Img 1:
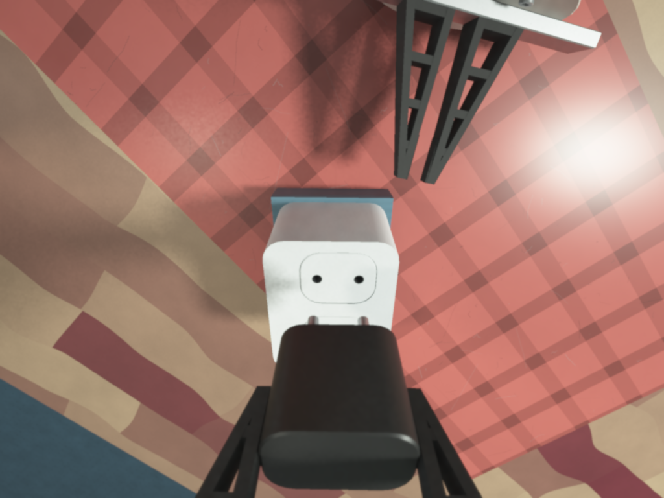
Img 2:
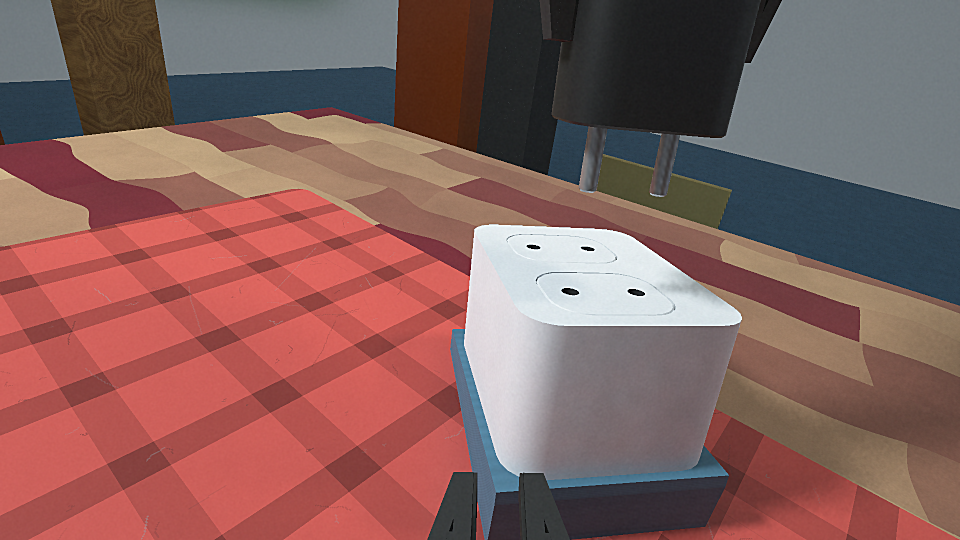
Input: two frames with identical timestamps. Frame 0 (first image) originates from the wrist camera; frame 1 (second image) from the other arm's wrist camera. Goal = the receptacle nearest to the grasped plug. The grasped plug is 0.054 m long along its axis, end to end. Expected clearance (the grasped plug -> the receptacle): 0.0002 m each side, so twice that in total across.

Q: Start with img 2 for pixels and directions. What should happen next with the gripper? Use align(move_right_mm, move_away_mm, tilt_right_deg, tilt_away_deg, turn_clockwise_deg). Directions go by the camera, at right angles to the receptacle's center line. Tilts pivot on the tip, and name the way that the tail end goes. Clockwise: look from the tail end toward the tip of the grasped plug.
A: align(0.0, 0.0, 0, 0, 0)
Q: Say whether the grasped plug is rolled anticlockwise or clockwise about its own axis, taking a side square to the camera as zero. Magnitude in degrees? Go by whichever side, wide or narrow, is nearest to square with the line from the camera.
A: anticlockwise, 27°
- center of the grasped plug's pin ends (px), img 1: (338, 319)
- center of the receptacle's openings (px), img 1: (337, 279)
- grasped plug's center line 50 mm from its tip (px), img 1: (338, 449)
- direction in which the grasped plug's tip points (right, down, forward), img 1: [0.01, -0.49, 0.87]
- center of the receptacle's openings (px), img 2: (603, 292)
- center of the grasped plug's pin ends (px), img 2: (622, 193)
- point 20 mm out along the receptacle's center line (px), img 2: (617, 220)
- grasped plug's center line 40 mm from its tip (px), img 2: (657, 16)
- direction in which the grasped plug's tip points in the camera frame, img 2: [-0.10, 0.93, 0.35]
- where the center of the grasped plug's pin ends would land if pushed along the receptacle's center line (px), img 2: (603, 292)
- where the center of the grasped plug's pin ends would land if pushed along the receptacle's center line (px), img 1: (337, 279)
